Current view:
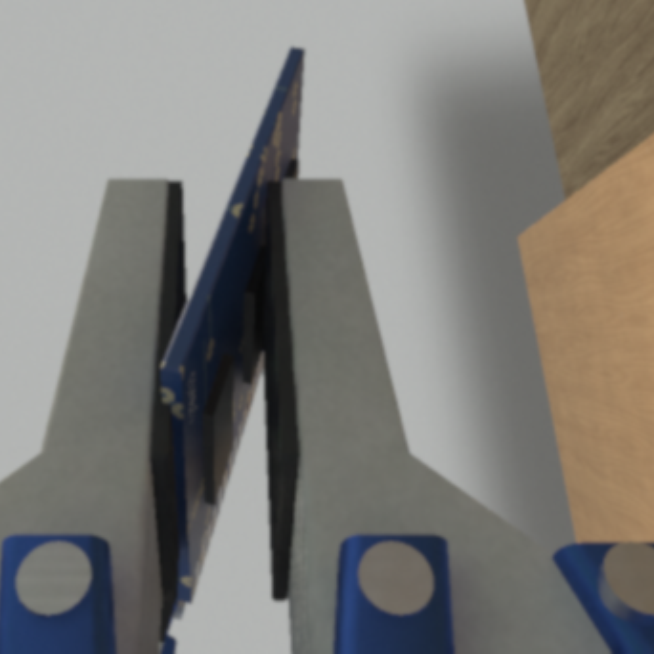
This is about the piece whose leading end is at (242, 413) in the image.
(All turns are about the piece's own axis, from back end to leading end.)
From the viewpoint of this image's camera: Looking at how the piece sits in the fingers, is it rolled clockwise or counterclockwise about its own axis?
clockwise
